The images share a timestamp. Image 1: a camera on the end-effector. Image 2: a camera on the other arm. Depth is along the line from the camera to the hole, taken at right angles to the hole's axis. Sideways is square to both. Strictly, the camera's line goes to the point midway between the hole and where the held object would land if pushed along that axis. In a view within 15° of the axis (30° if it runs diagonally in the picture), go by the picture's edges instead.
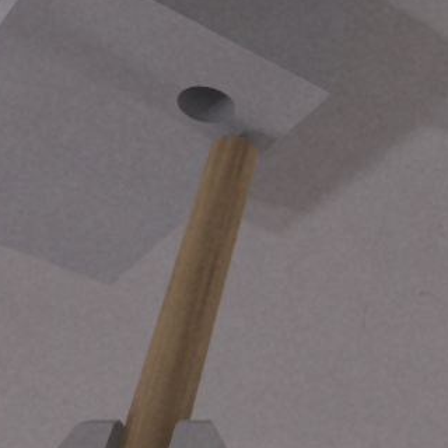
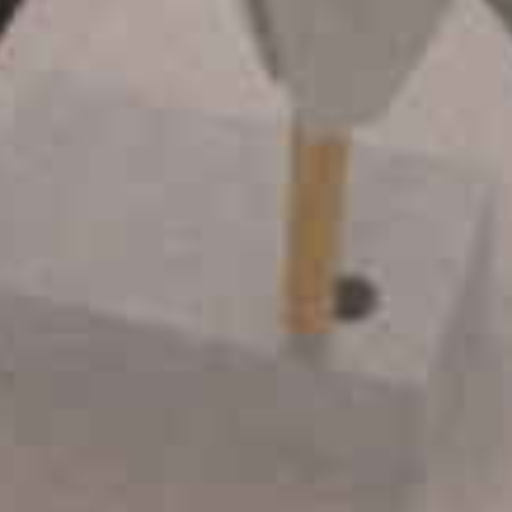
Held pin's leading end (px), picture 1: (235, 148)
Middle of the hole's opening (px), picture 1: (206, 105)
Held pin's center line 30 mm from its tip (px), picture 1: (171, 373)
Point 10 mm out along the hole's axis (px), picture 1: (185, 172)
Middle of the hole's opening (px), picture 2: (348, 297)
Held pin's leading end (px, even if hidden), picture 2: (308, 321)
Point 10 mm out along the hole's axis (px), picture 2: (346, 241)
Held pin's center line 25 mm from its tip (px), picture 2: (317, 168)
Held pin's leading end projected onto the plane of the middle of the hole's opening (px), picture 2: (309, 331)
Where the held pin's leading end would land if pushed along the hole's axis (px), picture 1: (238, 136)
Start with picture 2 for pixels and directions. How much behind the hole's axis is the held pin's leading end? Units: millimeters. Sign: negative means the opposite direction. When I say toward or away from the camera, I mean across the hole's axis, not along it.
-4.7
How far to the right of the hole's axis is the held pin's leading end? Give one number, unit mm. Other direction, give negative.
-4.6
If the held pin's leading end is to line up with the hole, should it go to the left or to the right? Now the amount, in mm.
Right, 4.6 mm
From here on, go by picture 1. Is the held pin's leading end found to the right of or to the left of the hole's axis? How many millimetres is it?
Right, 4.7 mm
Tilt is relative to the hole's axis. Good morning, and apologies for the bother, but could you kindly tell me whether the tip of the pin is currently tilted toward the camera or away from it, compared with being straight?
Away
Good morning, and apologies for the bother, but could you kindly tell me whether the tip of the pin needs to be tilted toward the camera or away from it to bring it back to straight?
Toward
